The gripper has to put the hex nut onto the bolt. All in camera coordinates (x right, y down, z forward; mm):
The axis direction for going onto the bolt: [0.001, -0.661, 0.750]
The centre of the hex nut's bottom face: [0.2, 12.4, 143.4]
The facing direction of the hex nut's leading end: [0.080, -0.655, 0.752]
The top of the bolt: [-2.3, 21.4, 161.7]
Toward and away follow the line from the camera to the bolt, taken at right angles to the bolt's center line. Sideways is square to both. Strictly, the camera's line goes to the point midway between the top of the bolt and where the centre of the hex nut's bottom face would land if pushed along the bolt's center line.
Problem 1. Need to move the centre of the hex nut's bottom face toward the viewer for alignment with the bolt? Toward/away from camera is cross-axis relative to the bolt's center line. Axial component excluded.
No
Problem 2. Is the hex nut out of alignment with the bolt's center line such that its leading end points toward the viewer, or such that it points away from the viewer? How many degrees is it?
0°
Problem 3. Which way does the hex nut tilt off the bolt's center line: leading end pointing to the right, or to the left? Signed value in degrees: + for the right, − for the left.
4
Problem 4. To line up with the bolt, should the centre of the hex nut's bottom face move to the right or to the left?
Left
